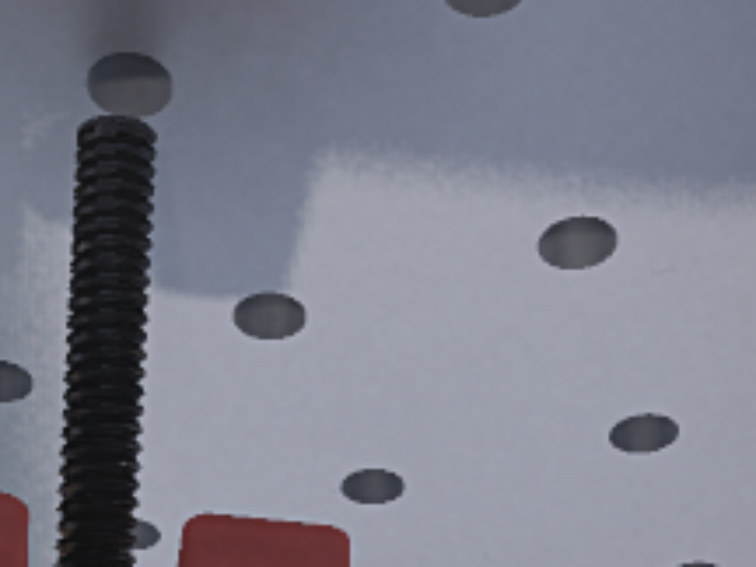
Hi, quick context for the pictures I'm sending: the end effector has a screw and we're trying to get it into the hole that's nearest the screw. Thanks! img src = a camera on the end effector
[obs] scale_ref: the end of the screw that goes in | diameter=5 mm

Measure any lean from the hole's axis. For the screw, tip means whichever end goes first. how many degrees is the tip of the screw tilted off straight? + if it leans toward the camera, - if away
+20.9°

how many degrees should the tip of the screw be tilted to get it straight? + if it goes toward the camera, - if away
-20.9°

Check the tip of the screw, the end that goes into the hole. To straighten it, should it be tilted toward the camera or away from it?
Away from it

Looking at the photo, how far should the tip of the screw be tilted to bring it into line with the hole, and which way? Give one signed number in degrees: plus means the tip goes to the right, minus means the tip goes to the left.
1.6°

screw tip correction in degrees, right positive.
1.6

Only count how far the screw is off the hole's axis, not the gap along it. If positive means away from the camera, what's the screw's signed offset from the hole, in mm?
+0.9 mm
